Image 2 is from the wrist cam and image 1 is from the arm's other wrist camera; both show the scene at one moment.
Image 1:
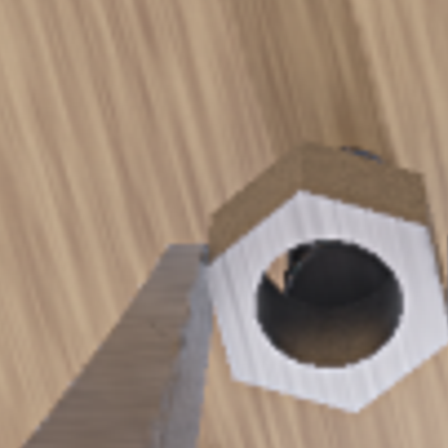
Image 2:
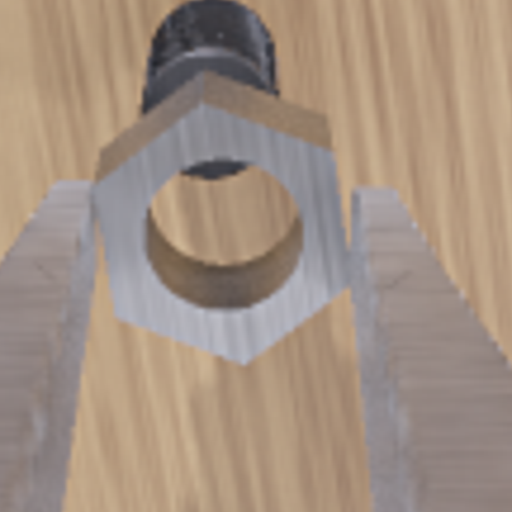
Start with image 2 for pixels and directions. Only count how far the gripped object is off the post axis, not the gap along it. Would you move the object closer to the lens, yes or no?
Yes
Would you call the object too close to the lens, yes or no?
No
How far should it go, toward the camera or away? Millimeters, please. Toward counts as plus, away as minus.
+5 mm
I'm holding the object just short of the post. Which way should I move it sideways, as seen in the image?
Left.
